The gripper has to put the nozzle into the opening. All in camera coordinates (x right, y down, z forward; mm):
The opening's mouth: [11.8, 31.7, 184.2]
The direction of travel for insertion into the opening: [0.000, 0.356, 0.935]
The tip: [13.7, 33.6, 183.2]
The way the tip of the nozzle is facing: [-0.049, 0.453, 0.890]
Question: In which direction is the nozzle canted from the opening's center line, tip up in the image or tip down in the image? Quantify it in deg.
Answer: Down, 6.1 degrees
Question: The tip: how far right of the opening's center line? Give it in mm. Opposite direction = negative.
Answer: 1.9
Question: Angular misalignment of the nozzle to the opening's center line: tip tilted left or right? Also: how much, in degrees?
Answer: Left, 2.8 degrees
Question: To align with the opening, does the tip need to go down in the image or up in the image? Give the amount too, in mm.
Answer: Up, 2.1 mm
